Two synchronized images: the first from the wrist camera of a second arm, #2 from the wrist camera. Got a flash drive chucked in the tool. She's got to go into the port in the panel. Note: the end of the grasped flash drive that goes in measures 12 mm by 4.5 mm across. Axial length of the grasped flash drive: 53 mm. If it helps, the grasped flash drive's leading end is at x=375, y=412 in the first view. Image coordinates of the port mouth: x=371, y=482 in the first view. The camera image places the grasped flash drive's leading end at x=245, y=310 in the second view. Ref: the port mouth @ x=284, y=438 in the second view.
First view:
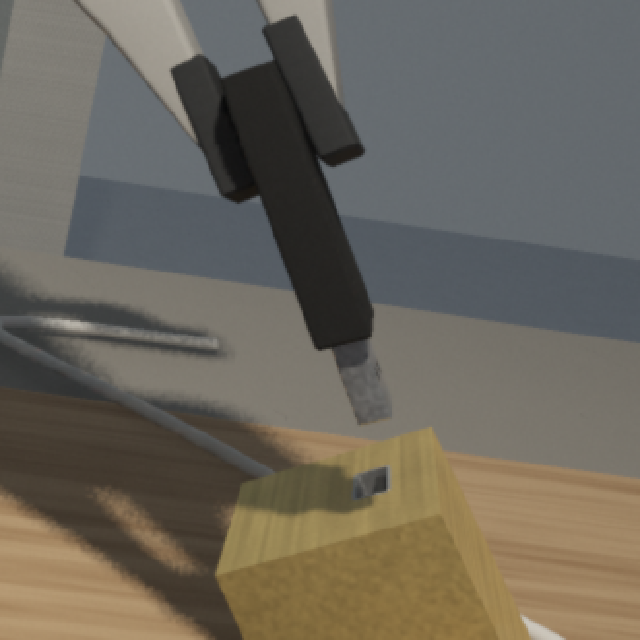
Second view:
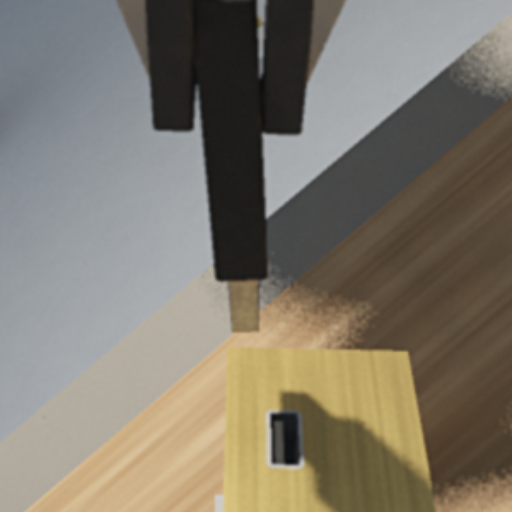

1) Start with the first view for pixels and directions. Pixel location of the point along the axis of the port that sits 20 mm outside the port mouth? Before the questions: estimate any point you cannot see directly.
x=315, y=362
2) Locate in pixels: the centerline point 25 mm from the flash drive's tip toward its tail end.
x=315, y=247
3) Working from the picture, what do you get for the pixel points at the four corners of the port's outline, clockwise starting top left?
x=356, y=475, x=386, y=466, x=386, y=490, x=355, y=499
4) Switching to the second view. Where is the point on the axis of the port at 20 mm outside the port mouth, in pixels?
x=292, y=342
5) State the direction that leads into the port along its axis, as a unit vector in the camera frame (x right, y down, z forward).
[-0.04, 0.71, 0.71]
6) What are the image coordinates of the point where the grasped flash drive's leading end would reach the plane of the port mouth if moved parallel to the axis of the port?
x=243, y=374
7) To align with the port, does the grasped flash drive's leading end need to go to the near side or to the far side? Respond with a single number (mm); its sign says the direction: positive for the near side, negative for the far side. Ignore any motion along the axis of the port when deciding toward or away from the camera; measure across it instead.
15.2
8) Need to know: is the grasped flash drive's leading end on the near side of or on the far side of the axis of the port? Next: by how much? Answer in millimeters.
15.2 mm to the far side
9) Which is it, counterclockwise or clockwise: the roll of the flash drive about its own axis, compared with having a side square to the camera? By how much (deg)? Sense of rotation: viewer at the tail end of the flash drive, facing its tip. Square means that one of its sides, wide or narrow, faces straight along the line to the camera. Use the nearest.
2° clockwise
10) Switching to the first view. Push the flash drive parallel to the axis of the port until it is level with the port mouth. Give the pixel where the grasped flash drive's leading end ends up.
x=417, y=502
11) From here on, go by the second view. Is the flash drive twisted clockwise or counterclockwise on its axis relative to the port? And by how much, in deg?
0°
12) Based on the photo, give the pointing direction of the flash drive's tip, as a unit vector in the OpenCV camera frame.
[0.04, 0.70, 0.72]
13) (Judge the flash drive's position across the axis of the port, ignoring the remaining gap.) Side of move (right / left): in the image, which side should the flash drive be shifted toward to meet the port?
Right
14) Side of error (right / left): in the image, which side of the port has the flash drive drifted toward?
Left
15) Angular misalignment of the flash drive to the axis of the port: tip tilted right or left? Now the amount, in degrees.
5° right
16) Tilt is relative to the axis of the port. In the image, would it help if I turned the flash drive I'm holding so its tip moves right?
No
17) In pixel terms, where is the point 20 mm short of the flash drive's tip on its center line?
x=238, y=203
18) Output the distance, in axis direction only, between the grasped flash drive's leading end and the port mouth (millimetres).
13.9
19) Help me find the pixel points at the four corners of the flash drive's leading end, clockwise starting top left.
x=232, y=288, x=259, y=287, x=259, y=333, x=231, y=334
